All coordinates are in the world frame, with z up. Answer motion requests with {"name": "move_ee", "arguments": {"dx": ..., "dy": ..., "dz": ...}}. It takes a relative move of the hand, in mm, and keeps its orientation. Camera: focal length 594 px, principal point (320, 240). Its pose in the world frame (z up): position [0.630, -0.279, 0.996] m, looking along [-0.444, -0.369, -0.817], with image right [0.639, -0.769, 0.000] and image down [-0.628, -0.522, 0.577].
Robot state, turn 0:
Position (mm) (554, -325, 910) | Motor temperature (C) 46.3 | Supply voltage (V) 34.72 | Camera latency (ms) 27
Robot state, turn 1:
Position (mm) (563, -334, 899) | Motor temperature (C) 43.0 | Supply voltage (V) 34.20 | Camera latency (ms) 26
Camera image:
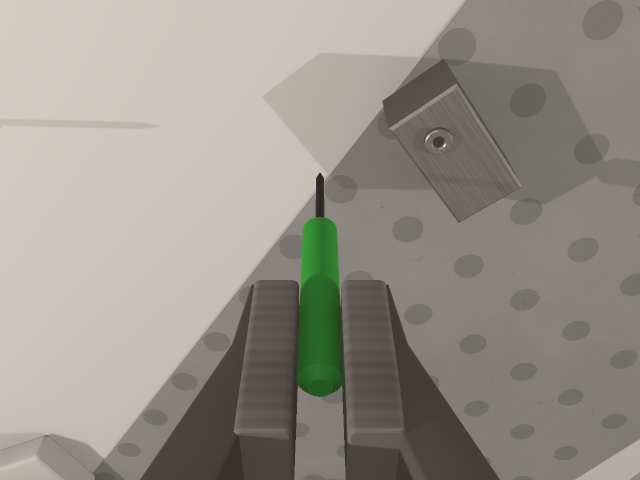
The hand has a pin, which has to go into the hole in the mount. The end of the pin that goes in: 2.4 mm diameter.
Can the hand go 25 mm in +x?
{"name": "move_ee", "arguments": {"dx": 25, "dy": 0, "dz": 0}}

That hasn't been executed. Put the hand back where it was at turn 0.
{"name": "move_ee", "arguments": {"dx": -9, "dy": 9, "dz": 11}}
